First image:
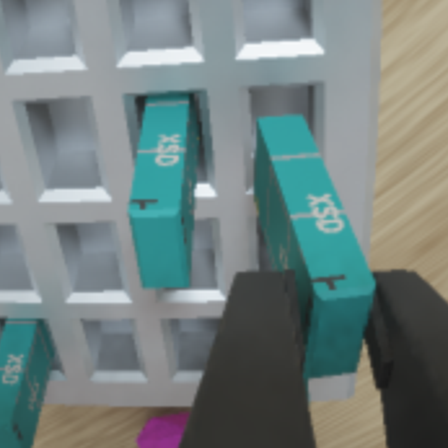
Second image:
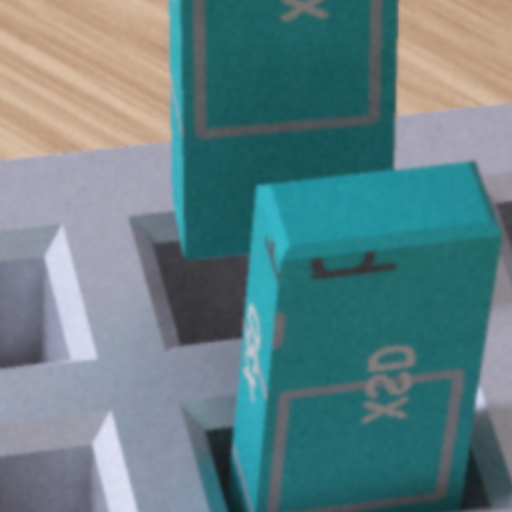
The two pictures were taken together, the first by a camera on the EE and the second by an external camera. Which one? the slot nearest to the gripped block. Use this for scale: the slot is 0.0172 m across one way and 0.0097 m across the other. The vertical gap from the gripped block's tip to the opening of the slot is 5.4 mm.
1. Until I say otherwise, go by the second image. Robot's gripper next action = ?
Swing the gripped block's tail end 4° right and 7° towards the camera, pivoting on its tip. Twist it 5° counterclockwise, as seen from its tail end. Shift the gripped block 1.7 mm away from the camera. Then push it straight in.
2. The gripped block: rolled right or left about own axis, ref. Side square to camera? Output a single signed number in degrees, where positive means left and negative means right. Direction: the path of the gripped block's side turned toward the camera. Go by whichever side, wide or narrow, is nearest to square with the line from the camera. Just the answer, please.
-9
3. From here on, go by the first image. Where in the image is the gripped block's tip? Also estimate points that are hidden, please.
[276, 155]
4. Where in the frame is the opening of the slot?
[283, 140]
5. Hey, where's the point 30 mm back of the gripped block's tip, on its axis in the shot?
[326, 299]
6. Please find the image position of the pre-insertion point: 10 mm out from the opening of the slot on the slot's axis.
[288, 181]
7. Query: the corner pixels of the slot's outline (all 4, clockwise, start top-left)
[249, 94], [315, 90], [315, 183], [254, 186]
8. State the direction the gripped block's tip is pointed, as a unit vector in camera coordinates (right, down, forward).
[-0.04, -0.44, 0.90]
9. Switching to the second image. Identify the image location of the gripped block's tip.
[281, 227]
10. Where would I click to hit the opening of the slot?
[289, 264]
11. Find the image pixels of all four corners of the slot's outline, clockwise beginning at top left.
[152, 228], [393, 200], [428, 301], [181, 331]
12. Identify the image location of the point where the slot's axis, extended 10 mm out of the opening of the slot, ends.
[300, 162]
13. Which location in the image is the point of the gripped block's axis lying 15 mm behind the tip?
[282, 46]
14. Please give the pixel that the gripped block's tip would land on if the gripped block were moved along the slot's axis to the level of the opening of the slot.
[276, 281]
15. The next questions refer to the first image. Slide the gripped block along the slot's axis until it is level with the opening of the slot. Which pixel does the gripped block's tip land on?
[274, 134]
